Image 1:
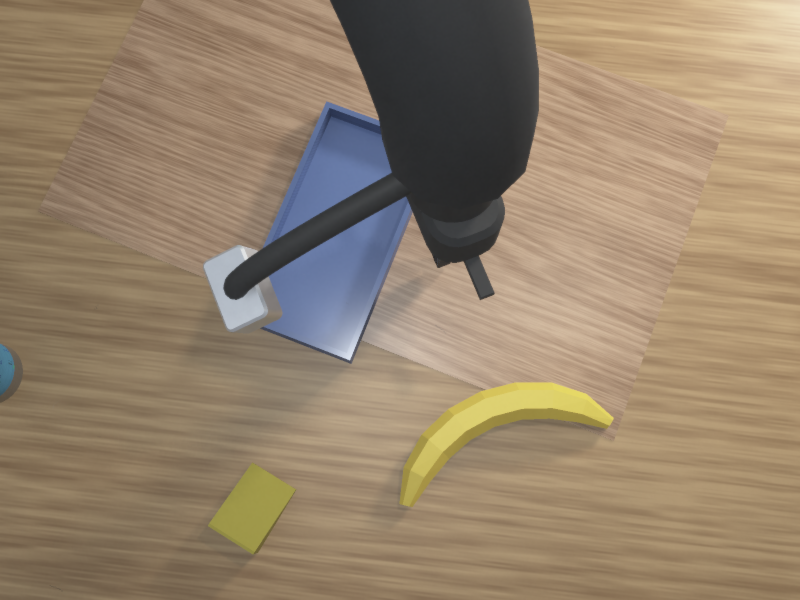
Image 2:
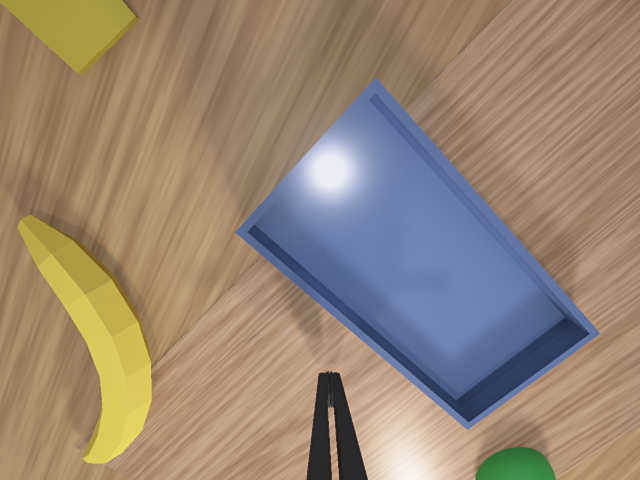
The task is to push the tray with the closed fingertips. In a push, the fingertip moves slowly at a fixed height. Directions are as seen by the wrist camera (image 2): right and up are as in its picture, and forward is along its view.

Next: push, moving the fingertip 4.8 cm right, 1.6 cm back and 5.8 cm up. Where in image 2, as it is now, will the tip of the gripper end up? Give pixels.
(423, 279)

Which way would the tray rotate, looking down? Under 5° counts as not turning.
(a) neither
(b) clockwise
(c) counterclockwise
a
